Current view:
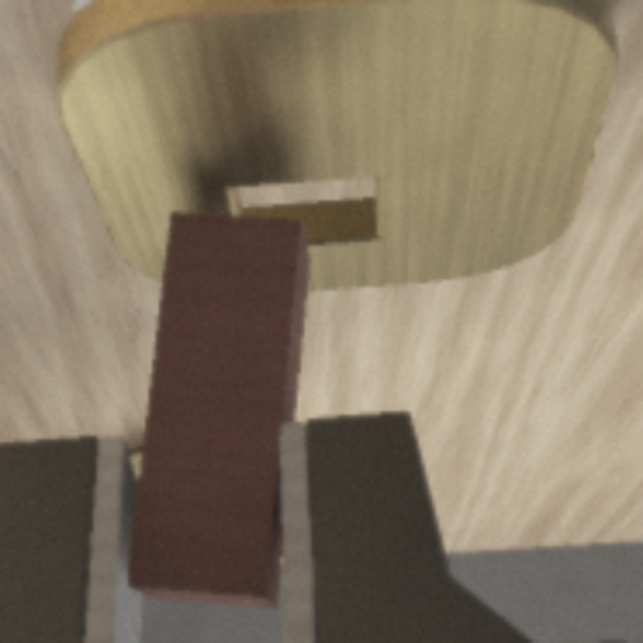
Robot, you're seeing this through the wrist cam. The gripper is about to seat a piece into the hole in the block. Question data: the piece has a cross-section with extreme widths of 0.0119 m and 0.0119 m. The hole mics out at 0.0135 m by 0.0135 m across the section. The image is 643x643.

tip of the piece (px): (243, 236)
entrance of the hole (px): (307, 215)
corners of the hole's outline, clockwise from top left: (231, 190), (377, 179), (377, 238), (244, 248)
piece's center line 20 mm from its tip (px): (221, 446)
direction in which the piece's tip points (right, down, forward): [0.09, -0.97, 0.24]
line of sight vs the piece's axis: 72°
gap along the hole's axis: 0.0031 m
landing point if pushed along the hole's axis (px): (241, 206)
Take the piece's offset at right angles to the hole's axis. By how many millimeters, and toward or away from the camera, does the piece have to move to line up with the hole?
2.8 mm away from the camera.
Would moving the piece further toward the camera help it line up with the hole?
No
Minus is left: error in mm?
-6.2 mm
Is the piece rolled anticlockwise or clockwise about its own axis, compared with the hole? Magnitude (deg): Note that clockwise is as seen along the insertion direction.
anticlockwise, 1°
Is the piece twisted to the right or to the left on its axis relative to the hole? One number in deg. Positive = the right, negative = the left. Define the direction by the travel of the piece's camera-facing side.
-1
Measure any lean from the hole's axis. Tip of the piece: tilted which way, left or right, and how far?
9° to the right
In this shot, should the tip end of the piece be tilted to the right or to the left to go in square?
It should be tilted to the left.
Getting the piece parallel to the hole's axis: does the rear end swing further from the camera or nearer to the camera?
nearer
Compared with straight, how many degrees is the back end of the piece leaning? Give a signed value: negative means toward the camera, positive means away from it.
+6°
